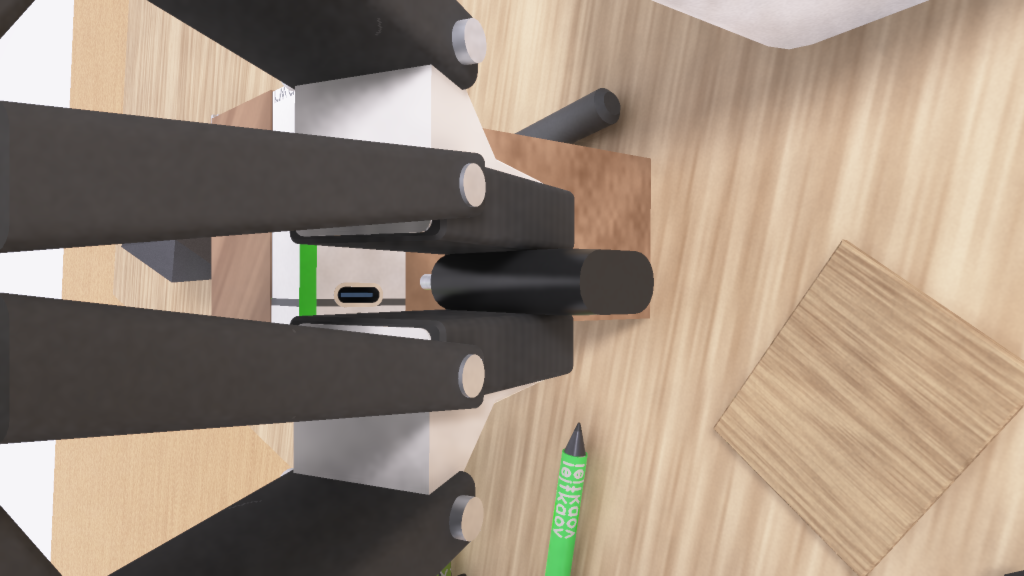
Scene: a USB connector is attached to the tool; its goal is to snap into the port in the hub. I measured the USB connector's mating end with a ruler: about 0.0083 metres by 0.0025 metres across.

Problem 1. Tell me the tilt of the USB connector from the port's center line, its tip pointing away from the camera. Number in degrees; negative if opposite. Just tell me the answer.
0.6
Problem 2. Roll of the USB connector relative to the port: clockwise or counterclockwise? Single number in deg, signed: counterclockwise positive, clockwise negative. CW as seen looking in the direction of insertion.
0.0
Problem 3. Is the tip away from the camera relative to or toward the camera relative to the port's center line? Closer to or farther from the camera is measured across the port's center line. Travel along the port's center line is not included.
Toward
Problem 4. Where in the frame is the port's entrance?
(358, 294)
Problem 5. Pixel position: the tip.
(441, 282)
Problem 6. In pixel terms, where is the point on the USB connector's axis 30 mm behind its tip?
(574, 282)
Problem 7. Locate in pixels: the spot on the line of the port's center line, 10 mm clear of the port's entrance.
(386, 295)
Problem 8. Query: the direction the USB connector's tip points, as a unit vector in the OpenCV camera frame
[-0.64, -0.01, 0.77]
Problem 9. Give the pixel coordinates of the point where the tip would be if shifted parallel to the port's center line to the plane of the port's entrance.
(353, 282)
